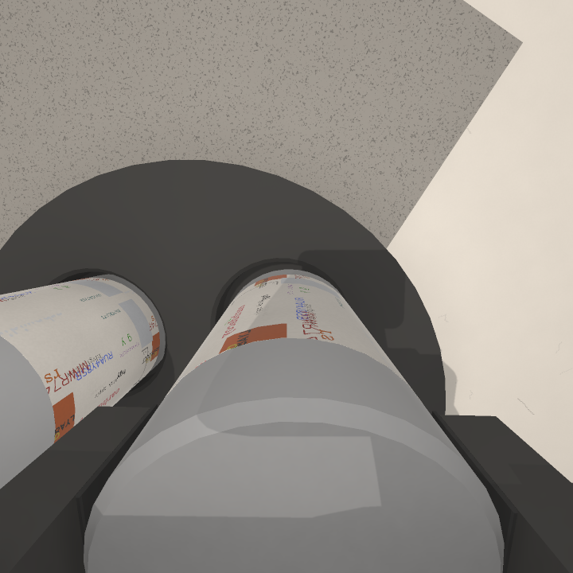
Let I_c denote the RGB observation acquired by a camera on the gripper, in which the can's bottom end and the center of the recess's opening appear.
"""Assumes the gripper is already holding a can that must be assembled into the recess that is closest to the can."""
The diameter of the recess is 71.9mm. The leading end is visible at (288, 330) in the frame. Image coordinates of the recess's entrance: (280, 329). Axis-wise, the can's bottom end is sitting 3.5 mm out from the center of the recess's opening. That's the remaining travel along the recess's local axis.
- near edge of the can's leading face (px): (295, 273)
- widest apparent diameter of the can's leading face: 118 px
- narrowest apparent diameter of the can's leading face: 109 px
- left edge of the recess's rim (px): (214, 322)
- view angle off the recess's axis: 20°
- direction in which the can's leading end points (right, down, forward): [0.00, -0.23, 0.97]
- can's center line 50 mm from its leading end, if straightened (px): (285, 380)
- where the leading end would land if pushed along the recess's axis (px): (289, 328)
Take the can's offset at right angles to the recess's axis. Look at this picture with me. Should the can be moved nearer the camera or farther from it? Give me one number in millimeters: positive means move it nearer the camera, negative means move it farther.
-1.0 mm
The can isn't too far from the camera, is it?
No, it isn't.
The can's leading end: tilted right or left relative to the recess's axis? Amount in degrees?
left, 2°
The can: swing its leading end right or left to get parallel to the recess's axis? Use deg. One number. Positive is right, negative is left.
+2
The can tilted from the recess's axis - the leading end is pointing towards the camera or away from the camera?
towards
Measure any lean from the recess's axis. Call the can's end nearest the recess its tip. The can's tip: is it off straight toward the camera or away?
Toward, by 3°.
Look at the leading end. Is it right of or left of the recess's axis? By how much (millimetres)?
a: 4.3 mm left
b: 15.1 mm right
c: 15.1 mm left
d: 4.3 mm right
d
